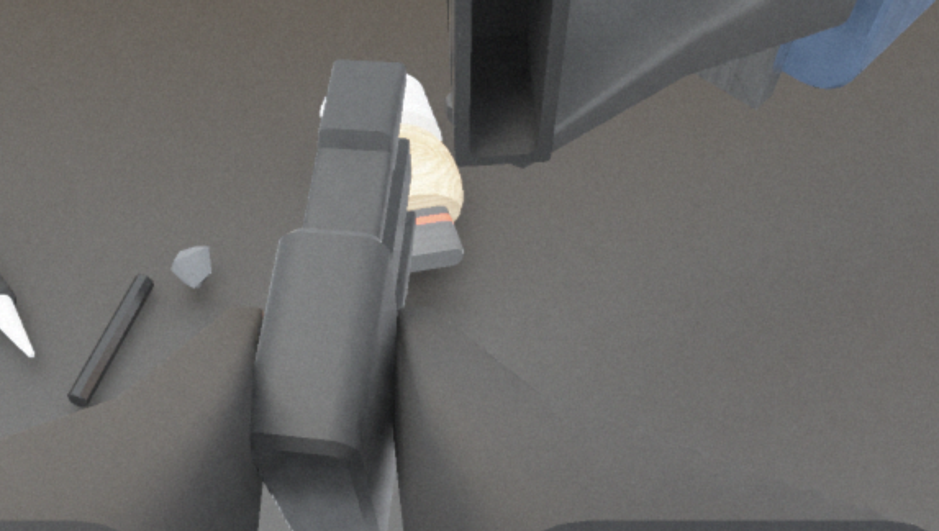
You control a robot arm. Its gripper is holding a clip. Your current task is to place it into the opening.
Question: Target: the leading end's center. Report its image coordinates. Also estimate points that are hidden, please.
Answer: (379, 151)

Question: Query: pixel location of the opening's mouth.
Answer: (508, 57)

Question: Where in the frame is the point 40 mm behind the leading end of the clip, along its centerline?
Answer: (325, 483)

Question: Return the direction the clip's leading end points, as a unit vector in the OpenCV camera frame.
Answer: [0.16, -0.92, 0.36]

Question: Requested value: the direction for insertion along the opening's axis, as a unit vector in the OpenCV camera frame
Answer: [0.02, -0.89, 0.45]

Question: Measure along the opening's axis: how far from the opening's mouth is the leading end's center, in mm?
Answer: 13.1 mm

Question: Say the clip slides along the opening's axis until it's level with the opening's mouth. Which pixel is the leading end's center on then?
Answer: (378, 65)

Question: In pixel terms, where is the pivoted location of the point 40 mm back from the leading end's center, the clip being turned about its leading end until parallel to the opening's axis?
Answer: (382, 476)

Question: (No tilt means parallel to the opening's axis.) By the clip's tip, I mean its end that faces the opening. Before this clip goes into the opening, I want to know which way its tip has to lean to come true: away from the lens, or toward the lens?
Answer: Away from the lens

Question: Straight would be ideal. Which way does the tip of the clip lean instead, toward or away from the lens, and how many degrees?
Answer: Toward the lens, 4°

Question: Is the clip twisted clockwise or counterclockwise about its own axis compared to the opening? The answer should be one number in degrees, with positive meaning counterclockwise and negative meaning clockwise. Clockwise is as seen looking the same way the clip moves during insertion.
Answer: 0

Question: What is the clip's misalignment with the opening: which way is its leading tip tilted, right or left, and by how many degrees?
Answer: Right, 9 degrees

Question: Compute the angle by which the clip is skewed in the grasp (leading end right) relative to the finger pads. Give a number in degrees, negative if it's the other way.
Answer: 9

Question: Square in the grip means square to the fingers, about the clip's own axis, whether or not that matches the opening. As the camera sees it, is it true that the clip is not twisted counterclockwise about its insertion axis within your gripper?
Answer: No

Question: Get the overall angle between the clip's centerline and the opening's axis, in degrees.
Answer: 9 degrees
